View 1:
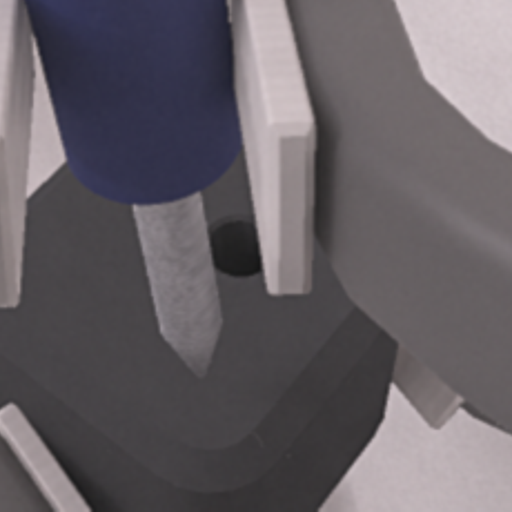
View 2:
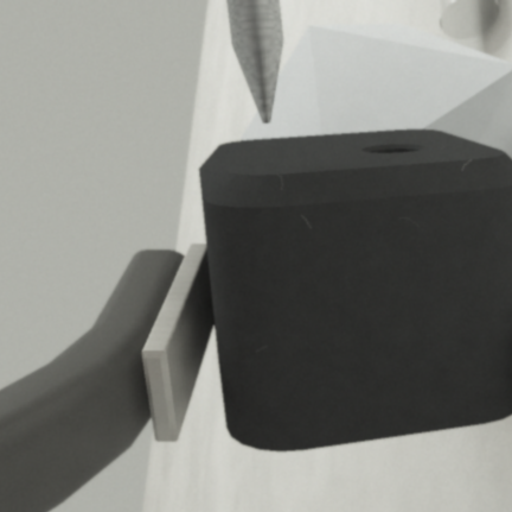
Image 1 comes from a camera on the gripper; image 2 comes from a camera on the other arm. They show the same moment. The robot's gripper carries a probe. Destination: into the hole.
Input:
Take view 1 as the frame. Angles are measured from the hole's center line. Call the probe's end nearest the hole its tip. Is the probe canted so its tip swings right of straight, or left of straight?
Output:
Right
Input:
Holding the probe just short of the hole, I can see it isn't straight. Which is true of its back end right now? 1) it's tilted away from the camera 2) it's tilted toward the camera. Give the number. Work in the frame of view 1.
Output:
1
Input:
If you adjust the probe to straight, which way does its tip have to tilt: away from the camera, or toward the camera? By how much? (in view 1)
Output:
Away from the camera, 3 degrees
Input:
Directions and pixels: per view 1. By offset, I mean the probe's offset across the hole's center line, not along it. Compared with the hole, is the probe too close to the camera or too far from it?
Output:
Too close
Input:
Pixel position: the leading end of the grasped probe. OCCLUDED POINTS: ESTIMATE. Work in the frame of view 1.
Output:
(201, 374)
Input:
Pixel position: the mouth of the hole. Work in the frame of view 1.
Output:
(240, 245)
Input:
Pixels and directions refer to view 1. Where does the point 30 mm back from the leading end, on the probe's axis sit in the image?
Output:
(151, 123)
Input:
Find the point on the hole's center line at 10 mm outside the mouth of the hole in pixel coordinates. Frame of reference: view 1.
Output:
(242, 178)
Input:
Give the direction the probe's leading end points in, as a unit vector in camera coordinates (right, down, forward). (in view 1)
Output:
[0.14, 0.74, 0.66]
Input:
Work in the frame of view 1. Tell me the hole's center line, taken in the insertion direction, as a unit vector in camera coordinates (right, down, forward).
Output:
[0.03, 0.70, 0.71]
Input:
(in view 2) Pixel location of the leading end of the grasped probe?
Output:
(266, 123)
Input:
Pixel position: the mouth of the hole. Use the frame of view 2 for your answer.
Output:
(393, 148)
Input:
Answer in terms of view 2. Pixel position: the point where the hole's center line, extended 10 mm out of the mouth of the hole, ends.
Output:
(390, 49)
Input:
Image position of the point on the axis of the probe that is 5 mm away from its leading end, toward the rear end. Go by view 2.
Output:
(260, 67)
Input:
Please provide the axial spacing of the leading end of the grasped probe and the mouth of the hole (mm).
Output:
4 mm
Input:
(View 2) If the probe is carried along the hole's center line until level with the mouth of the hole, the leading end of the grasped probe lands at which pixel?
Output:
(269, 166)
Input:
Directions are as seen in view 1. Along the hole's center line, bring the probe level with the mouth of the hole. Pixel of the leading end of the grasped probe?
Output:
(201, 398)
